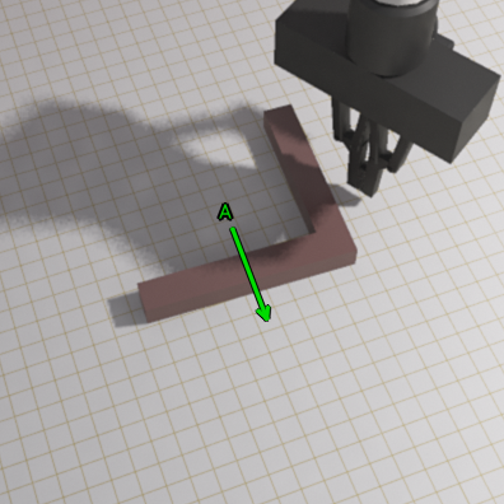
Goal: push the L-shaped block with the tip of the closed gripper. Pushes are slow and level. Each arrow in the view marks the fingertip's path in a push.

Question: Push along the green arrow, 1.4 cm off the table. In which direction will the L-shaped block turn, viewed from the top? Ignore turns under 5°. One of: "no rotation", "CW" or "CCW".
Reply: CCW
